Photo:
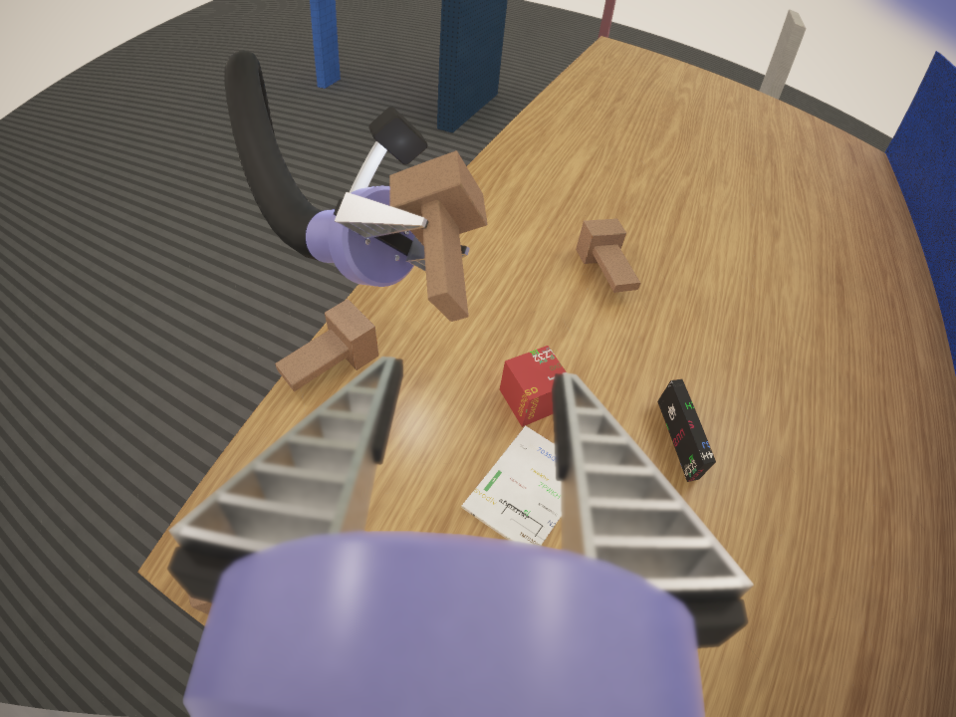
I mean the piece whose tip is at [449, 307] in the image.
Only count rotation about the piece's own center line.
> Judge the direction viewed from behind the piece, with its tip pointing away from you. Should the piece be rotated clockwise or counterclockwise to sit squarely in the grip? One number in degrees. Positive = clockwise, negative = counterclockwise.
16
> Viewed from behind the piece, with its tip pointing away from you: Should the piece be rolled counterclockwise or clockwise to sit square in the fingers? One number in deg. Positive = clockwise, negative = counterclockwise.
16
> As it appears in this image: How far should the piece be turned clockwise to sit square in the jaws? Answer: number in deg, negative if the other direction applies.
-16
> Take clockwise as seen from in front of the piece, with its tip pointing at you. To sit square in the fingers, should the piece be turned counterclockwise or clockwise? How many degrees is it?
16 deg counterclockwise
